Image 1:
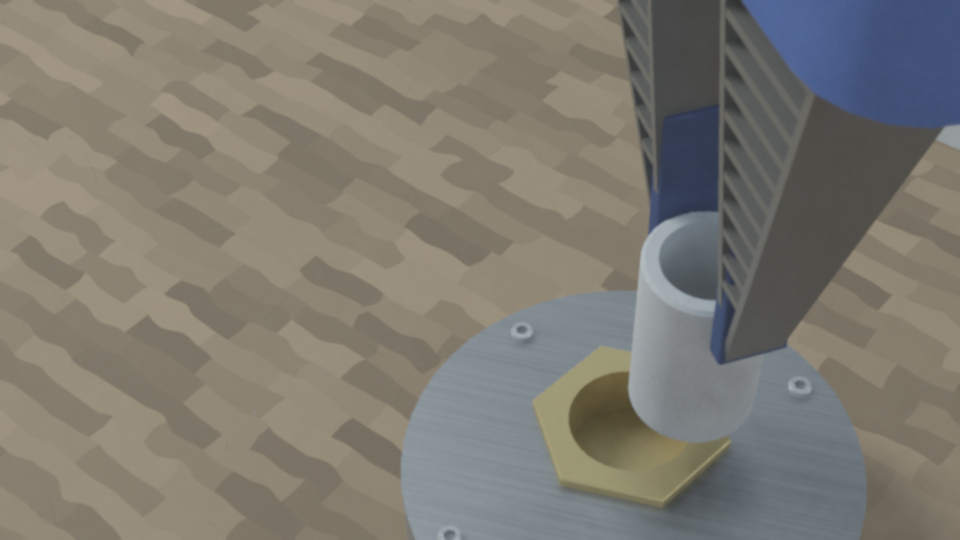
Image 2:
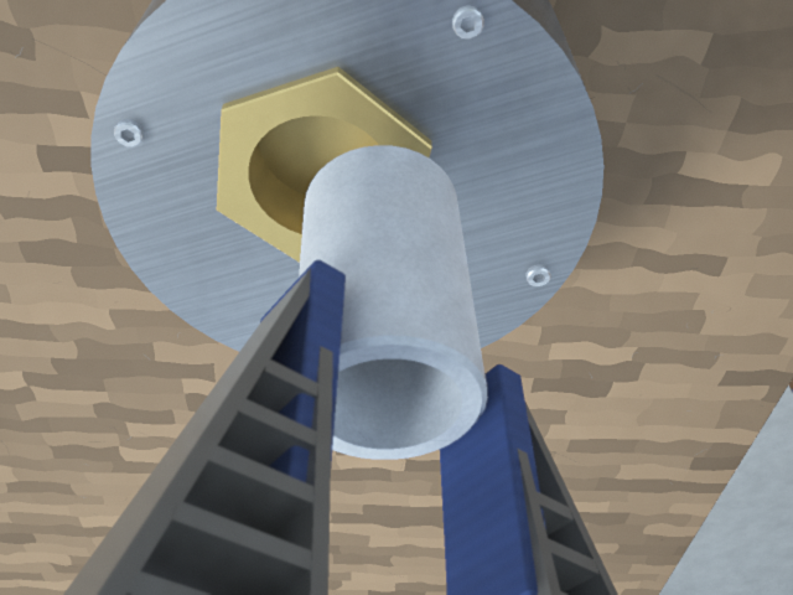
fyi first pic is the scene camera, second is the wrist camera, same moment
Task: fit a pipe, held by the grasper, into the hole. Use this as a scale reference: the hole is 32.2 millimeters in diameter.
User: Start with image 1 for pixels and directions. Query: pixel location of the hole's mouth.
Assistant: [630, 419]

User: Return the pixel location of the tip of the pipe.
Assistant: [691, 389]

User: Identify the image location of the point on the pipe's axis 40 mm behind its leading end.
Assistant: [706, 287]

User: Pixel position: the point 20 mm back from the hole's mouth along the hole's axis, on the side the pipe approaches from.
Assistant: [634, 370]

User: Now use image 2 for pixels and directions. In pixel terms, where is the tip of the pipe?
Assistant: [381, 210]

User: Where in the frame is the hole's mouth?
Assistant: [320, 180]

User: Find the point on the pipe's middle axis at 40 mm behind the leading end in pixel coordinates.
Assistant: [387, 360]

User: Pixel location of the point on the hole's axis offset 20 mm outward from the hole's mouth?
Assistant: [313, 234]

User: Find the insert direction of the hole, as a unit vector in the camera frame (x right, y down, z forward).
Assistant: [0.00, -0.67, 0.74]

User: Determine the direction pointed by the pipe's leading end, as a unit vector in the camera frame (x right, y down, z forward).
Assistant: [-0.04, -0.70, 0.71]

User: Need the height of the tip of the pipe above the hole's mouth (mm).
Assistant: 17.5 mm

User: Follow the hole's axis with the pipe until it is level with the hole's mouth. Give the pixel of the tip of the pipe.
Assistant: [382, 164]

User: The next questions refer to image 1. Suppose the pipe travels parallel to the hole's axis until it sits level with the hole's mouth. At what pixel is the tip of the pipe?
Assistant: [686, 432]

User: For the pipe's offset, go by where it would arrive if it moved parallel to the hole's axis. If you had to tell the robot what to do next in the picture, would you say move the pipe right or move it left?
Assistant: I'd say move it left.

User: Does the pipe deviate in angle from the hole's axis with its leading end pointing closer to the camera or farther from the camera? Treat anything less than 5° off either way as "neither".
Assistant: neither

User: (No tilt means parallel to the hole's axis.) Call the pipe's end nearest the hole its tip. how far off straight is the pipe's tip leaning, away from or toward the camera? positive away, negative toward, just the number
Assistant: +3°

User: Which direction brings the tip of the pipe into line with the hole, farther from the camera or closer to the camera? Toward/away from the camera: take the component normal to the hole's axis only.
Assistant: farther

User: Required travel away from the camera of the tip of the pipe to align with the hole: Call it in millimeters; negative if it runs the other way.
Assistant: 2.2

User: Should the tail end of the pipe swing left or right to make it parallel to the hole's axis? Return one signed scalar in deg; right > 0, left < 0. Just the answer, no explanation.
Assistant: -1

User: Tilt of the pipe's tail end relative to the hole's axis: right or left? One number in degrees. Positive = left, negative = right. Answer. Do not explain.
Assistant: -1

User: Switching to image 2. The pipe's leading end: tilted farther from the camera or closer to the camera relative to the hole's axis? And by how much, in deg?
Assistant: closer, 2°

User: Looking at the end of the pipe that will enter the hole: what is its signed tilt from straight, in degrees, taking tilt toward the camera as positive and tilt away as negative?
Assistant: 2°
